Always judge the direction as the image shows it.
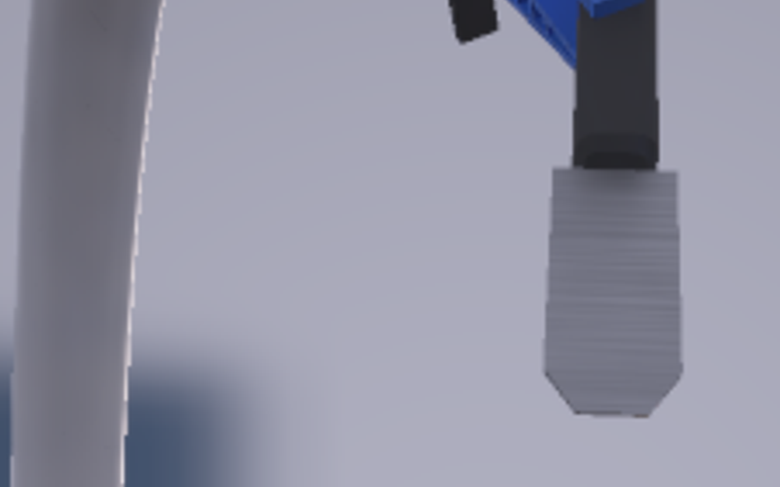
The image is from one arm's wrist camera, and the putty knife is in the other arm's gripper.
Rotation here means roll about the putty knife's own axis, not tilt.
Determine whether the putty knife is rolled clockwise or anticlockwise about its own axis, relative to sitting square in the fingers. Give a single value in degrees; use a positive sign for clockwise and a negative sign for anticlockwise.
8.6
